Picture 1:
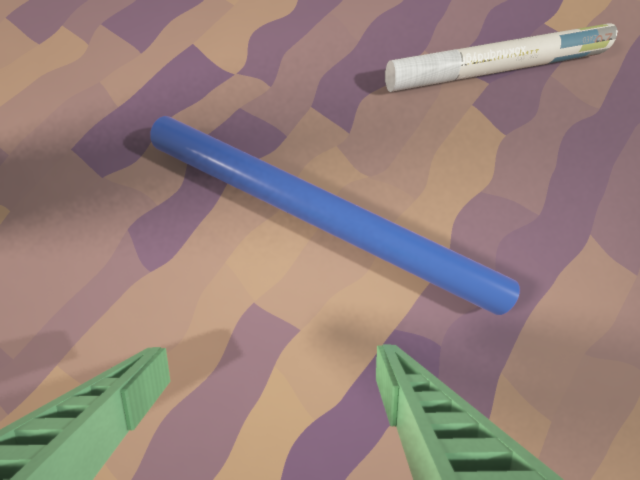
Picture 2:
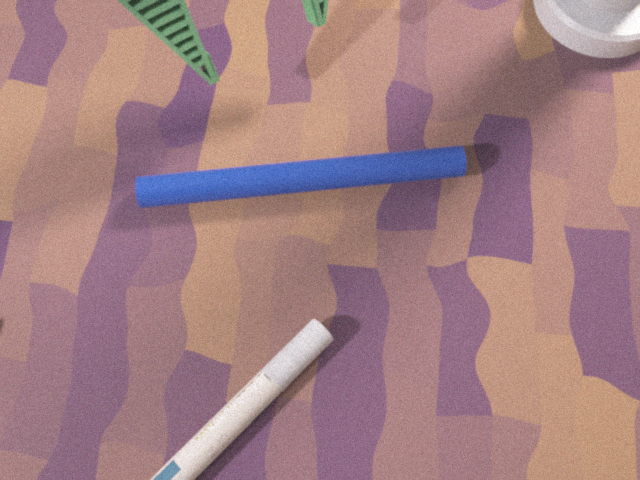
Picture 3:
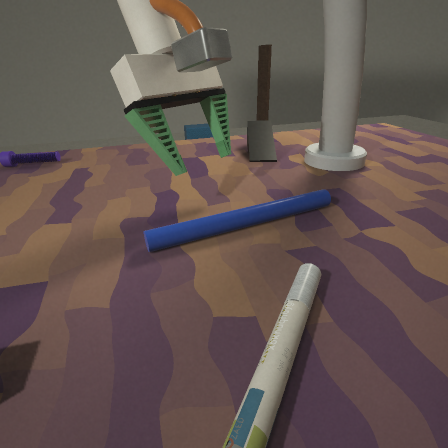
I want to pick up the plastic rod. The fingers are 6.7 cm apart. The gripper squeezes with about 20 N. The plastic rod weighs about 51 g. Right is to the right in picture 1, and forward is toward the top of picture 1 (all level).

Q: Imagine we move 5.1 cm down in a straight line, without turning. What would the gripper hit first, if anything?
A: The table
